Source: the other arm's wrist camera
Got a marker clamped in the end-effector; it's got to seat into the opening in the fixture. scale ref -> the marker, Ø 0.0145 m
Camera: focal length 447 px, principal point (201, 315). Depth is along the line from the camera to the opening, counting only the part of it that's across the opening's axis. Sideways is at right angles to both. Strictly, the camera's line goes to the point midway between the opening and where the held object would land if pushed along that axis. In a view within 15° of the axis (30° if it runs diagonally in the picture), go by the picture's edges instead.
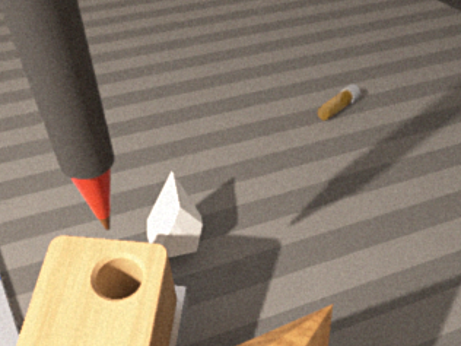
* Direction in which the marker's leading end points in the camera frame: [0.03, 0.53, 0.85]

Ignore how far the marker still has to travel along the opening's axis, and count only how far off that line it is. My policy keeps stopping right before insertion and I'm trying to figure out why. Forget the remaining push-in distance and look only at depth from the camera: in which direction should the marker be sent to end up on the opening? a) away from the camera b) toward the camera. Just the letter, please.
b
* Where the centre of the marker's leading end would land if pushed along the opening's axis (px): (122, 265)

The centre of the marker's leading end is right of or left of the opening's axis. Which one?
Right

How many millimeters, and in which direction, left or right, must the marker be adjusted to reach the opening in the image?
3 mm, left
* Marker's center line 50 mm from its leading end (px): (59, 67)
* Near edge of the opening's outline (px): (126, 295)
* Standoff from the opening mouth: 22 mm
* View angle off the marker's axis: 45 degrees
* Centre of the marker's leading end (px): (107, 228)

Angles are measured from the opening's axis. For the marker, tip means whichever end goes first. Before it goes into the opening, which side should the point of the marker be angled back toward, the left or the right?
It should be angled back toward the right.
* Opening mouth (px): (118, 276)
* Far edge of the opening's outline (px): (110, 257)

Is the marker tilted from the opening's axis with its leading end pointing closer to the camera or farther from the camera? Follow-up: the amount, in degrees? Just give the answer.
Closer, 6 degrees
